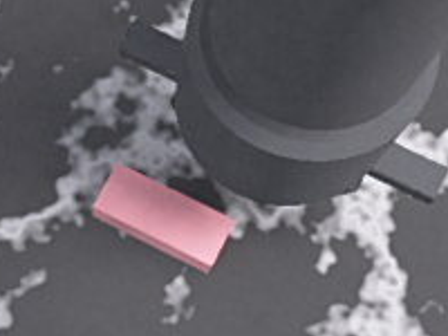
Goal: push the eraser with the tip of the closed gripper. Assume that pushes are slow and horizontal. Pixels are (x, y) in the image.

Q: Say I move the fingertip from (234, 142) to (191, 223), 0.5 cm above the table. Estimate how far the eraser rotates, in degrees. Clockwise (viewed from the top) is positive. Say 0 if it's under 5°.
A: 15
